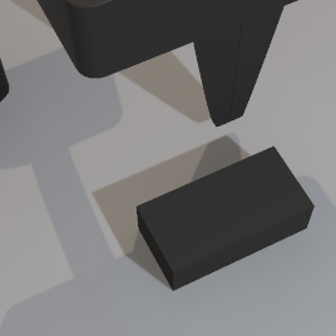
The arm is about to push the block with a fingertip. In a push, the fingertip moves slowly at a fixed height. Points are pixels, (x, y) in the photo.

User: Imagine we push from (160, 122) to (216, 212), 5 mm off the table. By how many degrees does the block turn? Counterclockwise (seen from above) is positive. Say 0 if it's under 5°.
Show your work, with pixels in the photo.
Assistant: In the photo, it goes mostly down.
The center of mass is at (224, 217). Projected to the push's height, it's at (223, 222).
The push's line passes through the center of mass.
Pushing down, through the center of mass, slides it with almost no turn.
Answer: 0
